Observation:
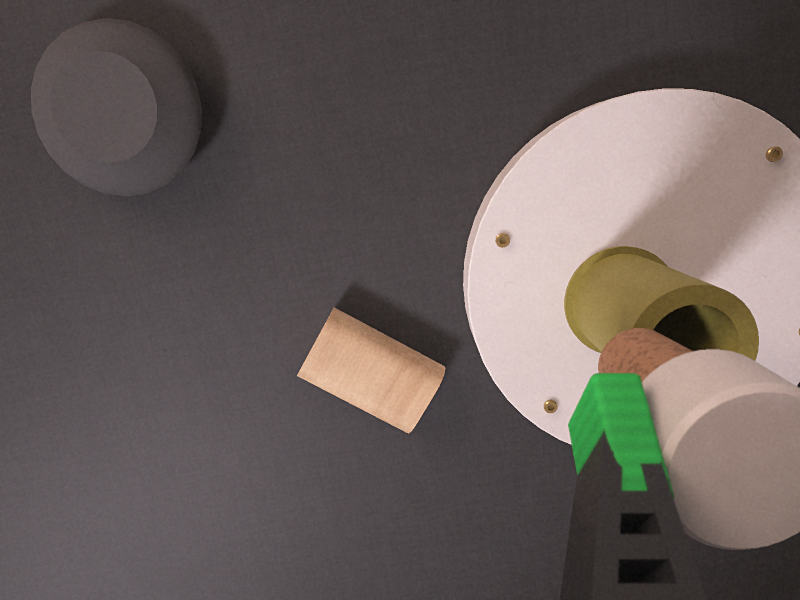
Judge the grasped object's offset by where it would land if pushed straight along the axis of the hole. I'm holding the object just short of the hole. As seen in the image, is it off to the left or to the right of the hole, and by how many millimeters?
To the left, 13 mm
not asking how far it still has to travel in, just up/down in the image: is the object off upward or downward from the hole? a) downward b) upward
a
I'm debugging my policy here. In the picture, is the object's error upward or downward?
Downward
